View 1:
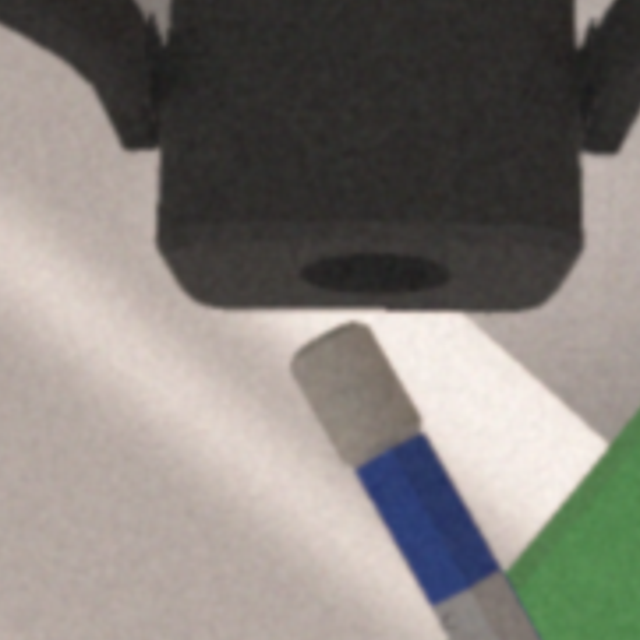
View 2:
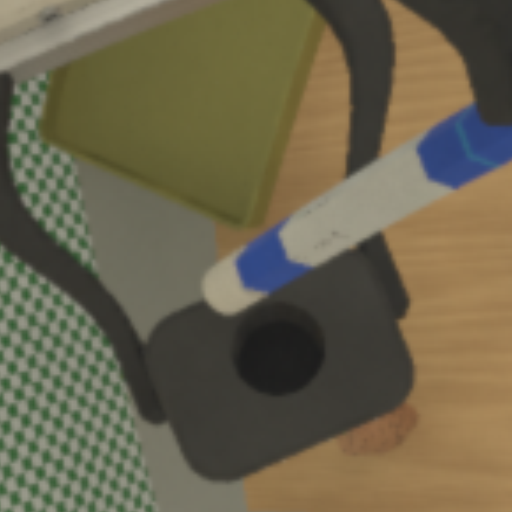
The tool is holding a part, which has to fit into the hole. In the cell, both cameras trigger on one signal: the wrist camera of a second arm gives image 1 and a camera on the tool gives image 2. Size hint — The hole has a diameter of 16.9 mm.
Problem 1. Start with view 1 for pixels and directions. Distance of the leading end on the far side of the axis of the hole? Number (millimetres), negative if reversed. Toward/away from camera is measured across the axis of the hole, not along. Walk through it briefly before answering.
Leading end at [324, 338], hole at [375, 275]
Gap along the axis ≈ 9.9 mm
Pushed straight in, it lands at [325, 242]
Its miss has a component of 32.3 px to the near side
Scale that way ≈ 2.65 px/mm
Offset = 32.3 / 2.65 = 12.2 mm
Final answer: -12.2
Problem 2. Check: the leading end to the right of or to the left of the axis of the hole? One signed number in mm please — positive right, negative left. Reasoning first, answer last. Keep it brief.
Leading end at [324, 338], hole at [375, 275]
Gap along the axis ≈ 9.9 mm
Pushed straight in, it lands at [325, 242]
Its miss has a component of 50.4 px left
Scale that way ≈ 9.68 px/mm
Offset = 50.4 / 9.68 = 5.2 mm
Final answer: -5.2
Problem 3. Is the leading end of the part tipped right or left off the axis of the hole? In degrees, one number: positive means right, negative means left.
-30
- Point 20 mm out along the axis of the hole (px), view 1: [374, 455]
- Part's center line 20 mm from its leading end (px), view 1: [425, 516]
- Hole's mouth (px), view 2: [278, 348]
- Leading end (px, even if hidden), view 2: [224, 290]
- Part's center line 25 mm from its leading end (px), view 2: [294, 245]
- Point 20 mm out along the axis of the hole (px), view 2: [277, 337]
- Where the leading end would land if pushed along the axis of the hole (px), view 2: [226, 297]
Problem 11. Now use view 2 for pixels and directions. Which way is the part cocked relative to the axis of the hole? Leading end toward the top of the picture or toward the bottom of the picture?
Down
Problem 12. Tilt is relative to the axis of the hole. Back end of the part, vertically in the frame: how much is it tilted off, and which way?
8°, up
